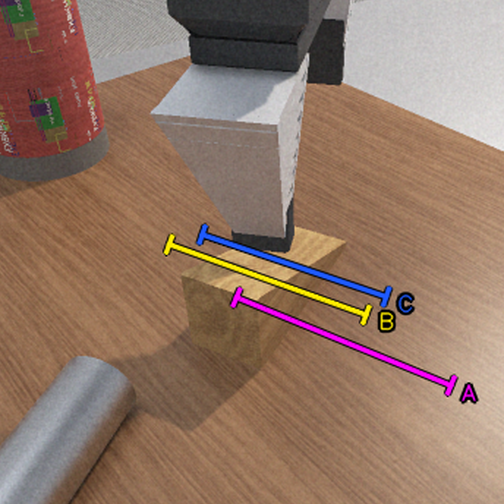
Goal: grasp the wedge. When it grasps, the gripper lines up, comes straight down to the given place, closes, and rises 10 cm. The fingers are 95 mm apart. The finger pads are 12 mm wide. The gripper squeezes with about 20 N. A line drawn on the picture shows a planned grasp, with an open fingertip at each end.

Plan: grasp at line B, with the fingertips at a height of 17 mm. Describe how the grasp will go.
It's held firmly, and lifts cleanly.
